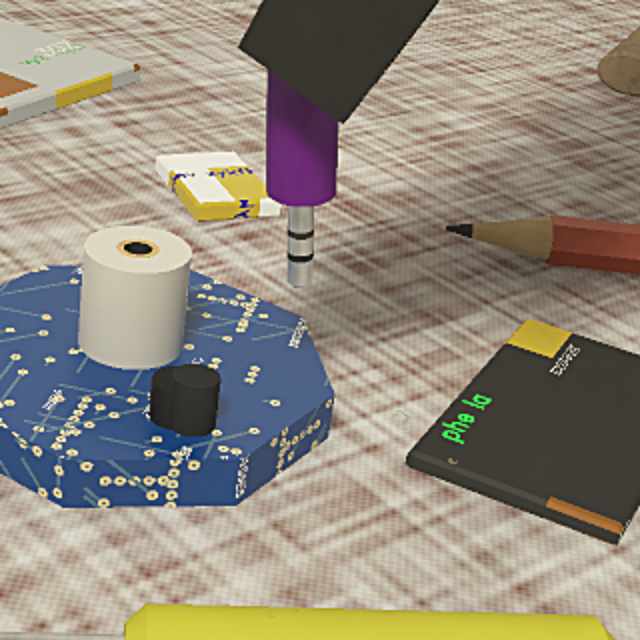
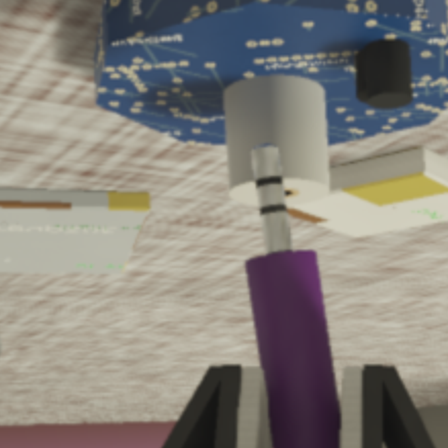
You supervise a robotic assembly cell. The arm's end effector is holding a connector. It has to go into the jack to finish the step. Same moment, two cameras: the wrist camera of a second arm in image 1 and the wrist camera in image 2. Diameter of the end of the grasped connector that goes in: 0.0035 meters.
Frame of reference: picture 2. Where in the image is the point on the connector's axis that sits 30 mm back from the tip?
(299, 382)
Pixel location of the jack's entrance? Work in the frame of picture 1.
(138, 248)
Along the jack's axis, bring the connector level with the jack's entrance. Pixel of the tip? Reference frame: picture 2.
(263, 143)
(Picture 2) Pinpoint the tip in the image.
(263, 146)
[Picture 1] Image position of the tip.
(299, 283)
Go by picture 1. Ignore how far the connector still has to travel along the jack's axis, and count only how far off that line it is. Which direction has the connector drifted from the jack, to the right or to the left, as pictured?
It has drifted to the right.
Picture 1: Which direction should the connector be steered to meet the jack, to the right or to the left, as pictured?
It should be steered to the left.
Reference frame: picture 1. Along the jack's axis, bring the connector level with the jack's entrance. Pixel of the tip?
(299, 285)
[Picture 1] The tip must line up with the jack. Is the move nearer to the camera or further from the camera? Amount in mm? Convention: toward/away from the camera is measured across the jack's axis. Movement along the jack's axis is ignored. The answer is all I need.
further, 5.9 mm
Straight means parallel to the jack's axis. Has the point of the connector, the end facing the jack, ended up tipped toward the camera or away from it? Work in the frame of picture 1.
Away from it
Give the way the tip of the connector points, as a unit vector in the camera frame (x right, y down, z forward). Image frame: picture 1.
[0.01, 0.87, 0.49]
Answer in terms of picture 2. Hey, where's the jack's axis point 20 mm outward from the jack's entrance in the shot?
(286, 326)
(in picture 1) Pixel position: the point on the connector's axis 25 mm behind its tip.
(302, 113)
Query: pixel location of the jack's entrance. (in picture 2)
(279, 193)
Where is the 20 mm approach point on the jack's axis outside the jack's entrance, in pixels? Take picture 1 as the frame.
(149, 113)
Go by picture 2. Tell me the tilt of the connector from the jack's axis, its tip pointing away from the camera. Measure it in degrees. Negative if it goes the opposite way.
-5
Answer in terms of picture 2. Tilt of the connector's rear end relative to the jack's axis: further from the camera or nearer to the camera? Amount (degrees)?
further, 5 degrees
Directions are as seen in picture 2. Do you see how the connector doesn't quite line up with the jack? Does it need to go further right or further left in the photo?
It needs to go further right.
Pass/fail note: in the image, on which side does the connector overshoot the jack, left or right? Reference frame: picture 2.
Left
